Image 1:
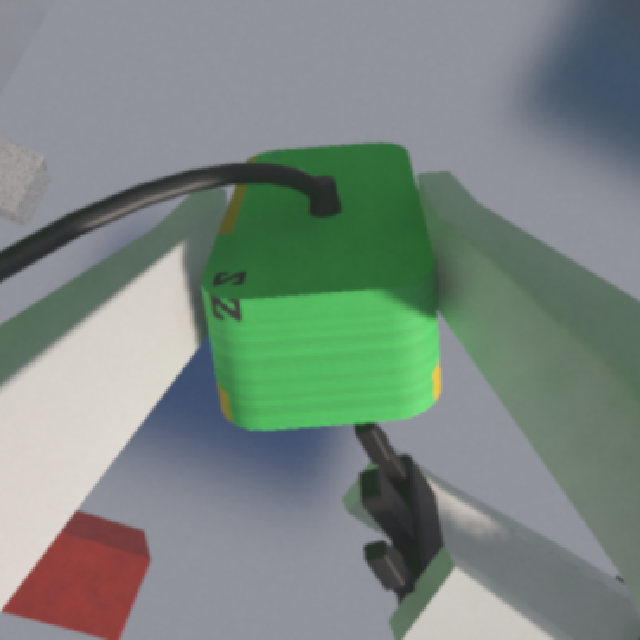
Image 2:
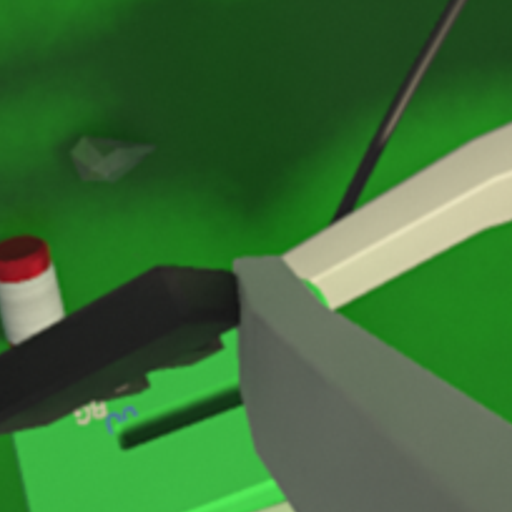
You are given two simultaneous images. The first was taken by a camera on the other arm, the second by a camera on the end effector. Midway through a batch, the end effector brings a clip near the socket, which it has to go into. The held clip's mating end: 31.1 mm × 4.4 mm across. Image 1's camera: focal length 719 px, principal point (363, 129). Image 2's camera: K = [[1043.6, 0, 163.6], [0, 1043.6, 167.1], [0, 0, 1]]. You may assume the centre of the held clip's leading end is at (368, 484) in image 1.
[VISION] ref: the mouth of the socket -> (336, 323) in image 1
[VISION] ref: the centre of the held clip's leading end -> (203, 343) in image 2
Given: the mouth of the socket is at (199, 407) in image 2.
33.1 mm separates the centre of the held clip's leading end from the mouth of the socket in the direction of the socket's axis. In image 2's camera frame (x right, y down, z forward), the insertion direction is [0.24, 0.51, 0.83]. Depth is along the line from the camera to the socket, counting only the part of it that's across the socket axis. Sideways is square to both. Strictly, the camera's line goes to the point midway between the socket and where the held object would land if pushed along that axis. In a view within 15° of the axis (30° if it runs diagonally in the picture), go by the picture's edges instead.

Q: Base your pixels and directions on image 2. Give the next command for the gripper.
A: Swing the clip's back end 22° right and 14° farther from the camera, pivoting on its leading end. Shift the clip 6 mm left and 5 mm farther from the camera. Then push it straight in.
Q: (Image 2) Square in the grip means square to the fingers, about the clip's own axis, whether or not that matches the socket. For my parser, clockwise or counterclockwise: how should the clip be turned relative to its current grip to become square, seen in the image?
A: clockwise
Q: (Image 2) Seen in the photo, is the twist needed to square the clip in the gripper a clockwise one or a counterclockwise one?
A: It's a clockwise twist.
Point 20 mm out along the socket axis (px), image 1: (344, 408)
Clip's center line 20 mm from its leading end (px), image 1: (400, 525)
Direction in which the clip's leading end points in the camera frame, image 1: [-0.34, -0.73, -0.59]
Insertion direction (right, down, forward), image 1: [-0.07, -0.95, -0.31]
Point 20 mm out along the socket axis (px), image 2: (174, 368)
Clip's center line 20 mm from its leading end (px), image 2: (145, 349)
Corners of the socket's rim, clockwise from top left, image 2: (113, 425), (276, 361), (287, 388), (120, 452)
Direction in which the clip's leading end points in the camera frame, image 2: [0.43, 0.12, 0.90]
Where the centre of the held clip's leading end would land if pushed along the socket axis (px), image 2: (241, 412)
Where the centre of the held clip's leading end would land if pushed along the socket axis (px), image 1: (356, 342)
